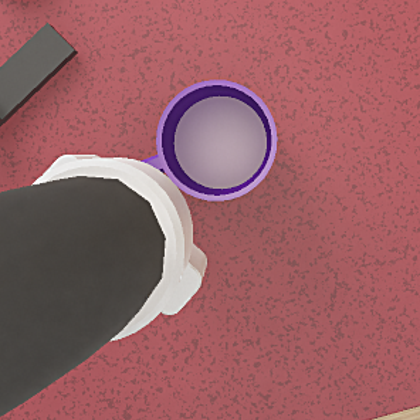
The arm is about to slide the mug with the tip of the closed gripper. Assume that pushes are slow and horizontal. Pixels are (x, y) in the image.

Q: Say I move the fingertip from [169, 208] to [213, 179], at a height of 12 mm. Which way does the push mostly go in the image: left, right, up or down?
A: right

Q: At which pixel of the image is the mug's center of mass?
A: [211, 144]

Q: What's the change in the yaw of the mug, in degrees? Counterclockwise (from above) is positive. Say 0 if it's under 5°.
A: 11
